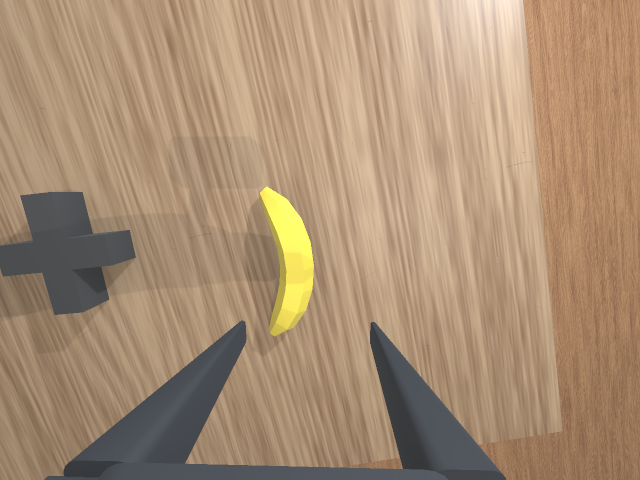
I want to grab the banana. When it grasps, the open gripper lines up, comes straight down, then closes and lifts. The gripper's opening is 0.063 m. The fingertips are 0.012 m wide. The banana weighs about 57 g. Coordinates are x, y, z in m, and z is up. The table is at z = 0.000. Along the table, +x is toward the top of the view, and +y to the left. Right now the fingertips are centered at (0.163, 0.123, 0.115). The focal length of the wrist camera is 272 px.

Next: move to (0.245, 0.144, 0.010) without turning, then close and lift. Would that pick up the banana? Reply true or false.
false
